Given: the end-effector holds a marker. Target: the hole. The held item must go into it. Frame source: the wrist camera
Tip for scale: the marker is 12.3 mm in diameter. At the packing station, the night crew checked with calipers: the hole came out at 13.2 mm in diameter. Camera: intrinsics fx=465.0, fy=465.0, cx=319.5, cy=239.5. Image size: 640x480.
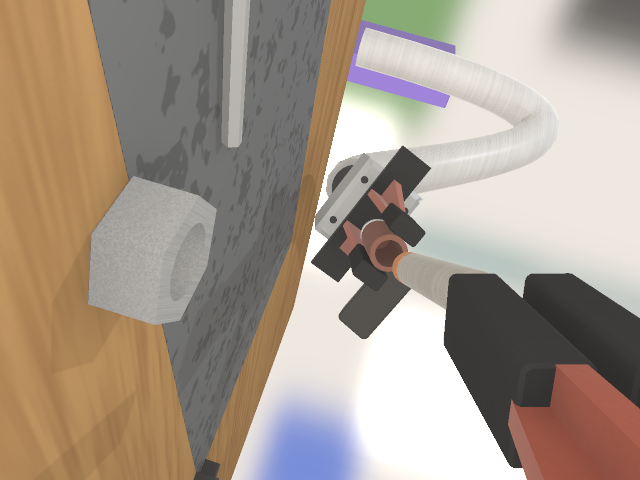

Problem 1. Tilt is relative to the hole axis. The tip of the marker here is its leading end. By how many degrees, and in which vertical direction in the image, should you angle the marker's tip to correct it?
11° up
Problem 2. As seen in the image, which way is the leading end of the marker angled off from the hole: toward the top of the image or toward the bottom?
bottom
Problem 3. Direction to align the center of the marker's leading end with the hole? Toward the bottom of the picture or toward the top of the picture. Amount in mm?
Down, 5.2 mm
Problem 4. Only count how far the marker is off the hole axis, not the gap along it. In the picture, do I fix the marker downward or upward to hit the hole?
Fix it downward in the picture.
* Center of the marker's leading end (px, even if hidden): [407, 267]
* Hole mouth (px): [389, 253]
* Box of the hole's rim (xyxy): [375, 240, 402, 267]
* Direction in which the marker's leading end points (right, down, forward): [-0.03, -0.04, 1.00]
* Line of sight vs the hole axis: 17 degrees
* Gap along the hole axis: 41.9 mm
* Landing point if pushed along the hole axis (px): [389, 242]
